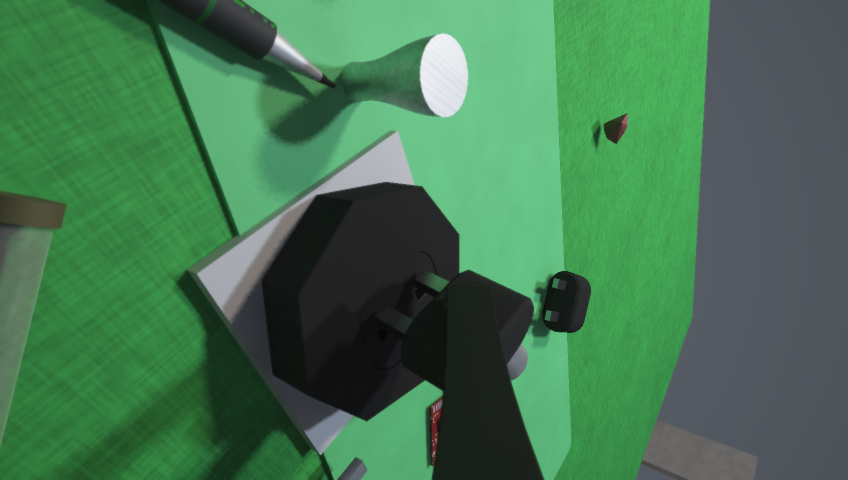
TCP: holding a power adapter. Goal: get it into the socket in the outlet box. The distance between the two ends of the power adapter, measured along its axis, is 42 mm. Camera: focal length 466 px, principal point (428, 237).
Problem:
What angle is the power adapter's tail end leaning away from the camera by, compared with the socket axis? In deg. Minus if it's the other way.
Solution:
12
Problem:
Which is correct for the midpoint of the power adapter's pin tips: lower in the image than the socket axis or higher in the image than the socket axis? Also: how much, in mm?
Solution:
Higher, 4.5 mm
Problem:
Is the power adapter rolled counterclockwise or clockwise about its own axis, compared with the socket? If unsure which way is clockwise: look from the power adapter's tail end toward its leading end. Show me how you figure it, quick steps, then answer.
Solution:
Across its leading end, its midline runs from (374, 319) to (424, 273)
Matched to the socket, that would run from (374, 322) to (423, 270)
So it's rolled about 5° clockwise
=> Clockwise
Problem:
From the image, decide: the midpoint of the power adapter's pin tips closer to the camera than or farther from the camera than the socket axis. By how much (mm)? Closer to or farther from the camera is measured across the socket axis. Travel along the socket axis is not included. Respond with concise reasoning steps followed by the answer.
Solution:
Leading end at (400, 295), socket at (405, 310)
Gap along the axis ≈ 2.4 mm
Pushed straight in, it lands at (395, 293)
Its miss has a component of 14.3 px closer to the camera
Scale that way ≈ 1.73 px/mm
Offset = 14.3 / 1.73 = 8.3 mm
=> Closer, 8.3 mm
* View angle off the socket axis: 52 deg
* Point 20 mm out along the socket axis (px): (448, 324)
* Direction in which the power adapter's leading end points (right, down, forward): [-0.81, -0.37, 0.45]
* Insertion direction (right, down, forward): [-0.78, -0.16, 0.61]
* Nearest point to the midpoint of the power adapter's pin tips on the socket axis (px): (410, 311)
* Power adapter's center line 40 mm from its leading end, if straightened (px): (498, 326)
